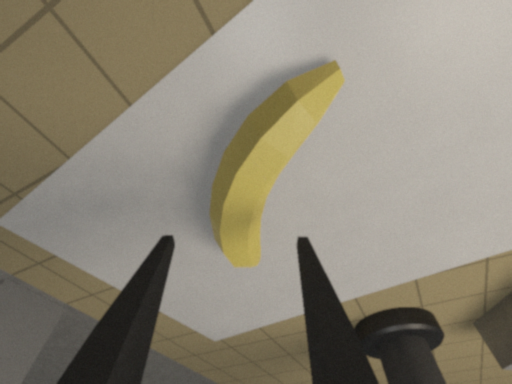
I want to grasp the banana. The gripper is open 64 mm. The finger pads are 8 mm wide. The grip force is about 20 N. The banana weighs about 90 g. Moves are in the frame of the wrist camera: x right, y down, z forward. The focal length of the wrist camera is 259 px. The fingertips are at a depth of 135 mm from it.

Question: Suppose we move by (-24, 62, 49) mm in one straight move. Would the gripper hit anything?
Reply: No.
